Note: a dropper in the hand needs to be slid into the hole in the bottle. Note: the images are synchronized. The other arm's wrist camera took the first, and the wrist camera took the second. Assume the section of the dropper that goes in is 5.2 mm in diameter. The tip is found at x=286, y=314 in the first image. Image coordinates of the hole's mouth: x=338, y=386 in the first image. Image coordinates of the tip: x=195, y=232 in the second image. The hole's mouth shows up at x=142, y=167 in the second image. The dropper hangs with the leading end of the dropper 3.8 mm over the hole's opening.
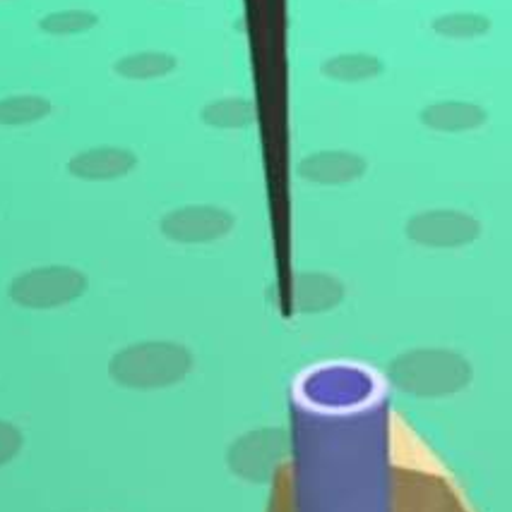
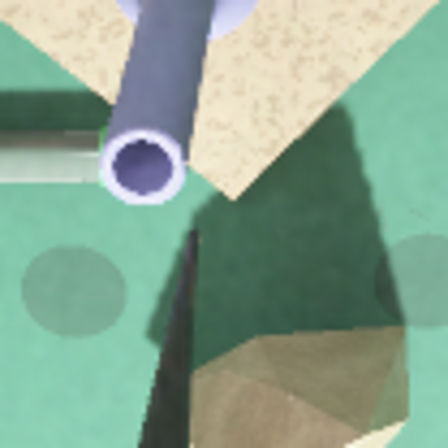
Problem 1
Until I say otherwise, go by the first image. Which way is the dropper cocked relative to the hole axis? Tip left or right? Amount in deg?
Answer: 0°
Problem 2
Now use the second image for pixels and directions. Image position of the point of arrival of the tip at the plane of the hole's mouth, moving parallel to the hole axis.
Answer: x=197, y=217
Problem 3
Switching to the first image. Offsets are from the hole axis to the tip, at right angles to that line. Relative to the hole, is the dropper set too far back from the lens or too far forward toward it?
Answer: Too far back from the lens, 7.2 mm.
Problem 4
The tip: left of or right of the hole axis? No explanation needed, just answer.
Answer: Left
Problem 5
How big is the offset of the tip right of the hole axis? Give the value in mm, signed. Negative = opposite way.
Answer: -4.5
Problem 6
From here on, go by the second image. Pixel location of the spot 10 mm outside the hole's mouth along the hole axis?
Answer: x=134, y=206
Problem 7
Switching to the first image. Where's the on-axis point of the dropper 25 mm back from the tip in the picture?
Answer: x=270, y=74
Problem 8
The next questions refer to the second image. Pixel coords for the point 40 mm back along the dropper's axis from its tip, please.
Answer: x=166, y=426
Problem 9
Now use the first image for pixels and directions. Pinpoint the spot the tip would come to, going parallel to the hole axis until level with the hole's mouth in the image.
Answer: x=289, y=346
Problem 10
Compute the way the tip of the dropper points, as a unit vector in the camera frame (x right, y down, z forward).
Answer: [0.03, 0.76, 0.65]
